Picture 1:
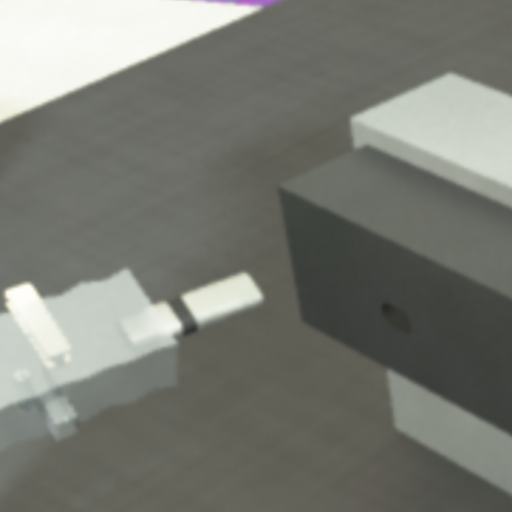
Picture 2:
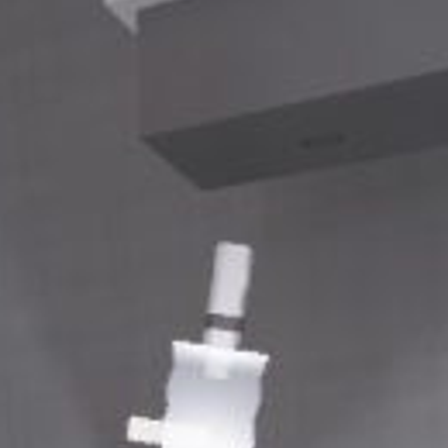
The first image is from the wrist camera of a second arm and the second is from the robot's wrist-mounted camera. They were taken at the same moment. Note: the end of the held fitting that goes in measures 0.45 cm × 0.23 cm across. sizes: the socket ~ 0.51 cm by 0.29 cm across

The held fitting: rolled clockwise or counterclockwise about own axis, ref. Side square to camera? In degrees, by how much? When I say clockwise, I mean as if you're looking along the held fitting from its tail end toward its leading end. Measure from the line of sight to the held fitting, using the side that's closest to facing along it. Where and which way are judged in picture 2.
Can't tell exactly from this view: somewhere between 18° clockwise and 24° counterclockwise. I'd look again from closer, or from another side.
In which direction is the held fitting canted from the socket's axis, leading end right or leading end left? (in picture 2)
Right
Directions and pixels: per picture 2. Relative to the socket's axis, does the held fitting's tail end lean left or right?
Left
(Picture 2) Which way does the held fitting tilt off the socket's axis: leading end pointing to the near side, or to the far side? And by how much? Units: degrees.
Near side, 2°
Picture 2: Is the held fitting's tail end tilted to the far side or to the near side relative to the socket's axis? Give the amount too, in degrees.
Far side, 2°
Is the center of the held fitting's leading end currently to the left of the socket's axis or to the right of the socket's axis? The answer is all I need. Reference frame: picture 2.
Left
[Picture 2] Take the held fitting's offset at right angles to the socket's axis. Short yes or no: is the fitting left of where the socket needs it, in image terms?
Yes
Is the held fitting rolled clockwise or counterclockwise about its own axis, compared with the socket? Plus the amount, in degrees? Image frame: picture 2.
Clockwise, 24°
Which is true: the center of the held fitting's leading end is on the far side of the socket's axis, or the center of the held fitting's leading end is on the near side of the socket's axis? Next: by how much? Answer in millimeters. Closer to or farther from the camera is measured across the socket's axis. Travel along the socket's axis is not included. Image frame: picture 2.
Near side, 3.3 mm
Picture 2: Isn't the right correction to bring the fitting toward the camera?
No
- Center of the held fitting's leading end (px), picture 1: [253, 289]
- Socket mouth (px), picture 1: [396, 318]
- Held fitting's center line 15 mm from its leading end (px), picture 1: [125, 336]
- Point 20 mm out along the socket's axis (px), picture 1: [254, 396]
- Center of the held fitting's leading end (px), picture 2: [235, 247]
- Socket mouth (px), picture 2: [322, 140]
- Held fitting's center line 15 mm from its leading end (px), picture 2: [216, 379]
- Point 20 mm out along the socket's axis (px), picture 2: [320, 318]
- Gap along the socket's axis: 12.4 mm
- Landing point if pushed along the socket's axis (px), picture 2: [235, 133]
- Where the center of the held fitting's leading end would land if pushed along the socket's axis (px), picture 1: [340, 245]
